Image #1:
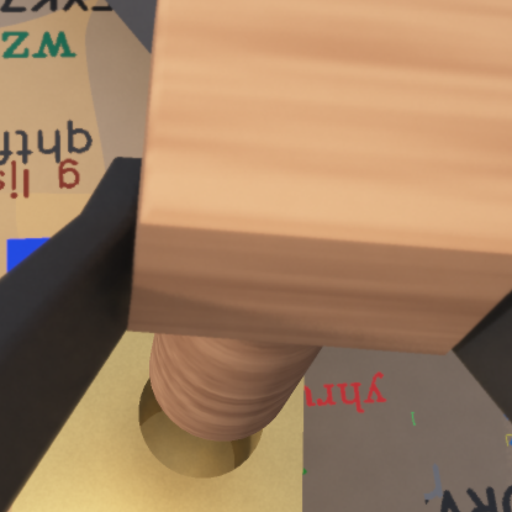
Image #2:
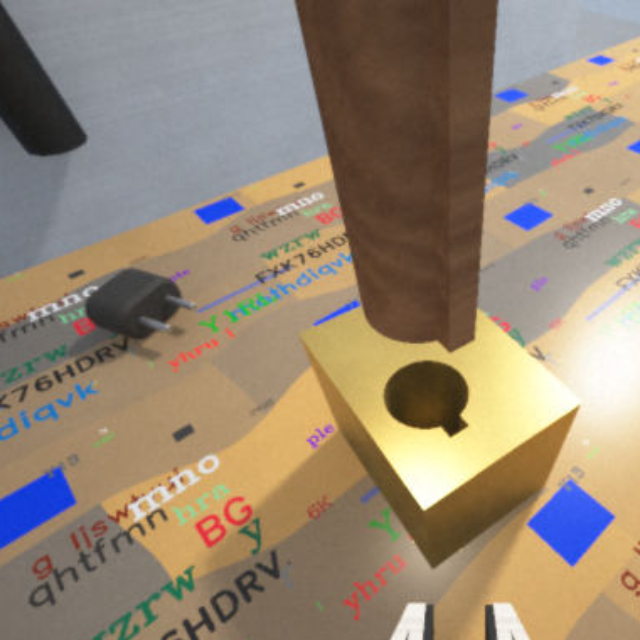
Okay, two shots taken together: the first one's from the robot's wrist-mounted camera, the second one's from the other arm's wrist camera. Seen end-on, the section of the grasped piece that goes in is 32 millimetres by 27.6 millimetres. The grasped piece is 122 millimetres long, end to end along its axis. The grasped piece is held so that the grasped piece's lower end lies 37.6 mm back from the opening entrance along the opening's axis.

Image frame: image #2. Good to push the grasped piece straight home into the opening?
Yes. It's lined up and straight, so slide it straight in.
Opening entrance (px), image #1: (201, 412)
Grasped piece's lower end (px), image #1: (221, 367)
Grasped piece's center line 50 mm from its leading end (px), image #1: (255, 283)
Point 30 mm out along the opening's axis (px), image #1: (216, 377)
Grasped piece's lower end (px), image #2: (418, 303)
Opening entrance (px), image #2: (426, 392)
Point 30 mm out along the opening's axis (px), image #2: (420, 325)
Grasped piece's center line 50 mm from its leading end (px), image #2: (399, 47)
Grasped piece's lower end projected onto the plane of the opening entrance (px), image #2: (426, 393)
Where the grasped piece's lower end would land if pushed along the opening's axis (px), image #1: (202, 412)
